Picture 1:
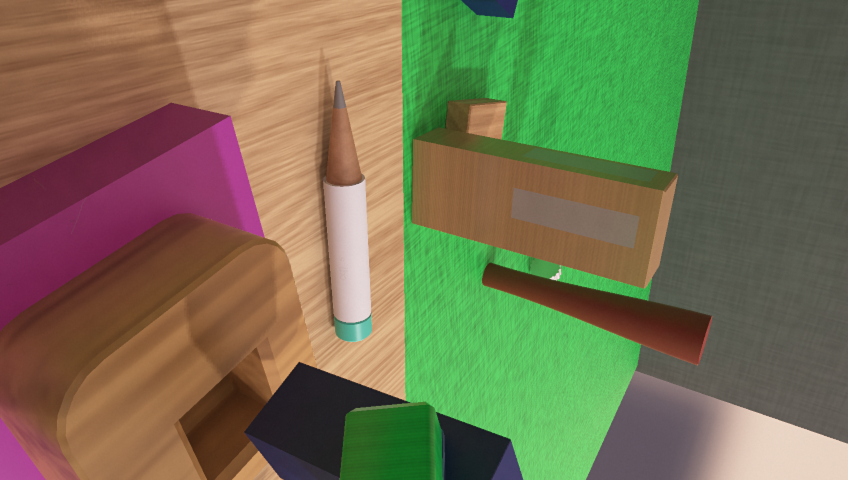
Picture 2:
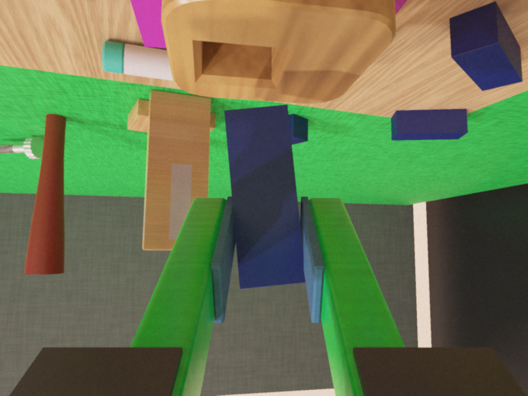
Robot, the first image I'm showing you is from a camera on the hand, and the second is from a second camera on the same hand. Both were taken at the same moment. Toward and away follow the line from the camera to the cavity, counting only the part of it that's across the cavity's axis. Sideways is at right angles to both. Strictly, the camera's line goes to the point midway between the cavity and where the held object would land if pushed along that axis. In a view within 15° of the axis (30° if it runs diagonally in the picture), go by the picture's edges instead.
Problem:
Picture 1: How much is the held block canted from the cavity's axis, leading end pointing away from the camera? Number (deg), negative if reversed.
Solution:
6
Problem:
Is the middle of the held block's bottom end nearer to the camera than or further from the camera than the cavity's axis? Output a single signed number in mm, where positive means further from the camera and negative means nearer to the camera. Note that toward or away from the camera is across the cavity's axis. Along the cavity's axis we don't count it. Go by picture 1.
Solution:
-3.6
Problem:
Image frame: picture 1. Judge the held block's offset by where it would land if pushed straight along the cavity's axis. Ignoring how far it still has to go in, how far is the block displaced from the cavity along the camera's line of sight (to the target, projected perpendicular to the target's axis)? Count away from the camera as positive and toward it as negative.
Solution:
-3.6 mm
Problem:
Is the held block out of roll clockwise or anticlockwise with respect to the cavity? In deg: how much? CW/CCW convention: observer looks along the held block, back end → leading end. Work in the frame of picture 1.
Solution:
anticlockwise, 9°
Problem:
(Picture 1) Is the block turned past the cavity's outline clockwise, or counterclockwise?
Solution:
counterclockwise
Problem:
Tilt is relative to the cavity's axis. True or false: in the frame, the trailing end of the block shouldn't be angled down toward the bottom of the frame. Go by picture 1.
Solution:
False
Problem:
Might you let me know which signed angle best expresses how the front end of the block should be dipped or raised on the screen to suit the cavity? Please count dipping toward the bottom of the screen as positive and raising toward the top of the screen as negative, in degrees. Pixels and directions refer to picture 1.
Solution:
-2°
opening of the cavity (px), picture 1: x=239, y=418
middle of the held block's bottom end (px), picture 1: x=289, y=419
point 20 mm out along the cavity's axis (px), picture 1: x=314, y=458
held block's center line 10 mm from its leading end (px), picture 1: x=327, y=436
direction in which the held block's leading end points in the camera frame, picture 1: [-0.83, -0.16, 0.54]
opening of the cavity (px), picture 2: x=240, y=67
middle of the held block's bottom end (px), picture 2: x=256, y=117
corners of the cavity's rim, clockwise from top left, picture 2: x=200, y=44, x=285, y=52, x=271, y=85, x=201, y=80
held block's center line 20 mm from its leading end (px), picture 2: x=263, y=188
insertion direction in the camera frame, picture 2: [0.01, -0.99, 0.12]
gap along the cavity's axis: 13.0 mm
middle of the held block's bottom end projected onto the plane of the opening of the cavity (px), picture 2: x=257, y=72
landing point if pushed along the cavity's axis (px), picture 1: x=241, y=395
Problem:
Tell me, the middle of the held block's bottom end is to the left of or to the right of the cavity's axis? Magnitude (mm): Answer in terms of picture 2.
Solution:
right, 4.8 mm
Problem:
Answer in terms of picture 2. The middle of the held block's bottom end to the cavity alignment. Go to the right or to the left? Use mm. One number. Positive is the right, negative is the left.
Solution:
-4.8
